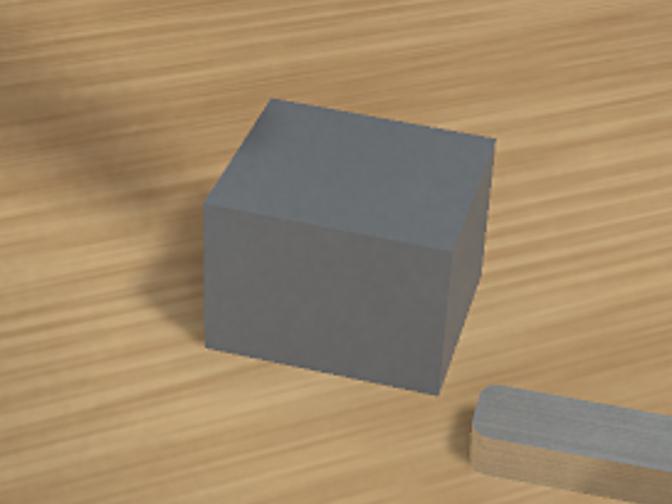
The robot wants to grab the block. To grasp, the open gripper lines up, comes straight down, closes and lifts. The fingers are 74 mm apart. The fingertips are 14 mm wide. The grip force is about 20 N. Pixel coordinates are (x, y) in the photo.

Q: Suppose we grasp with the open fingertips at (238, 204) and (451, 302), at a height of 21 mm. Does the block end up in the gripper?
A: No
